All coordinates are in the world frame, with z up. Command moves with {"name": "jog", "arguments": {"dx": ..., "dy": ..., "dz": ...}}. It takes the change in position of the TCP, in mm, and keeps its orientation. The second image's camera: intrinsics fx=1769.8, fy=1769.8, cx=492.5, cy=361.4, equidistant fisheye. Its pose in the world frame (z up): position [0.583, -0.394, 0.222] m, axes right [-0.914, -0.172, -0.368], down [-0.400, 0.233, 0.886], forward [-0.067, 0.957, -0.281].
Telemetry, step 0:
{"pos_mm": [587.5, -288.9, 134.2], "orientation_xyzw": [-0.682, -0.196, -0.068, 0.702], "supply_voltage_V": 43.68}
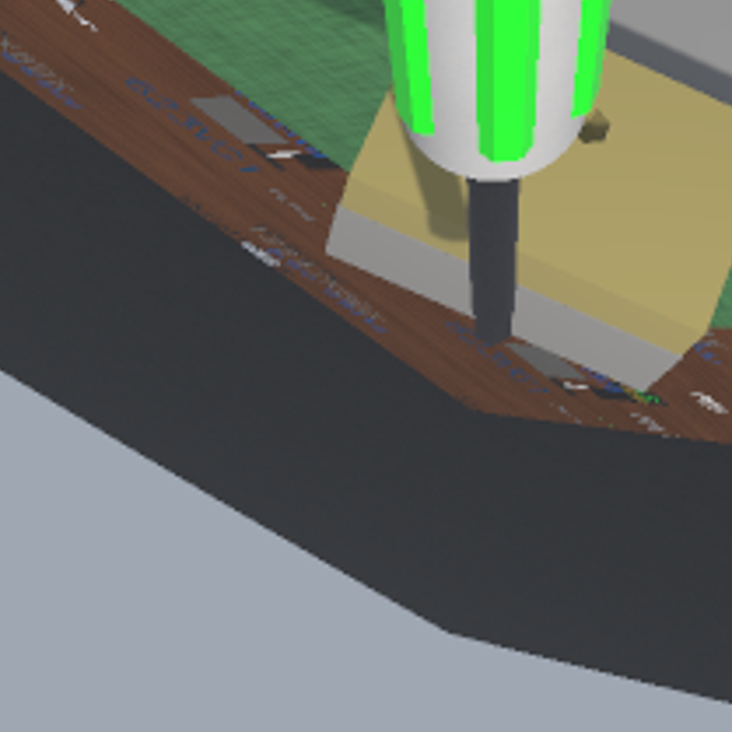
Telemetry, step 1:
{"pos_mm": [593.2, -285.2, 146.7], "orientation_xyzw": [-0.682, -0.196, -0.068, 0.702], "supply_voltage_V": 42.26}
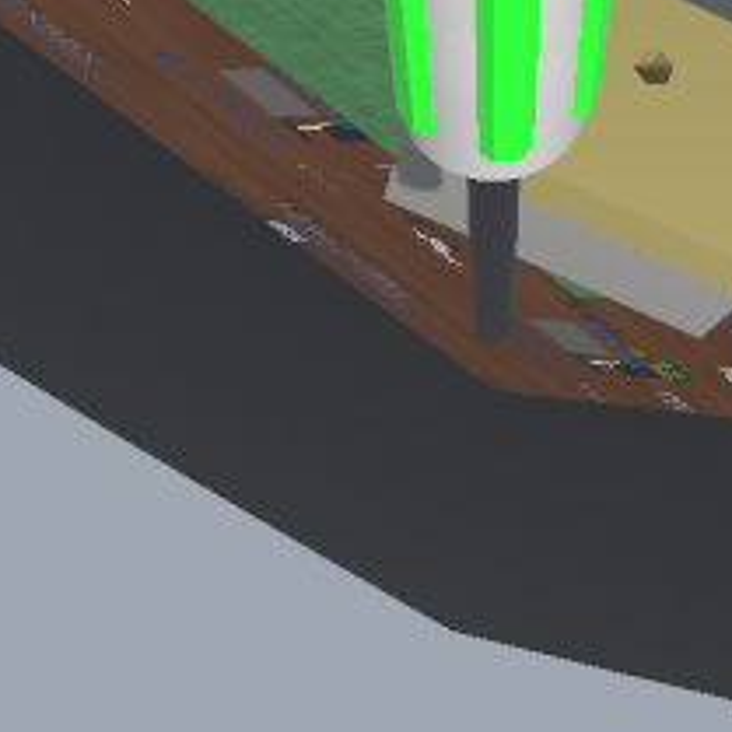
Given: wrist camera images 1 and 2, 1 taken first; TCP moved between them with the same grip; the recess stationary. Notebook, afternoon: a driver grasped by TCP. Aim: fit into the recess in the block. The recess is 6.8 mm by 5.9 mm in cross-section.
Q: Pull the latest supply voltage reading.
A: 42.26 V

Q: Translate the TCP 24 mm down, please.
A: {"name": "jog", "arguments": {"dx": 0.0, "dy": 0.0, "dz": -24.0}}

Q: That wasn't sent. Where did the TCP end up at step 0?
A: [587.5, -288.9, 134.2]
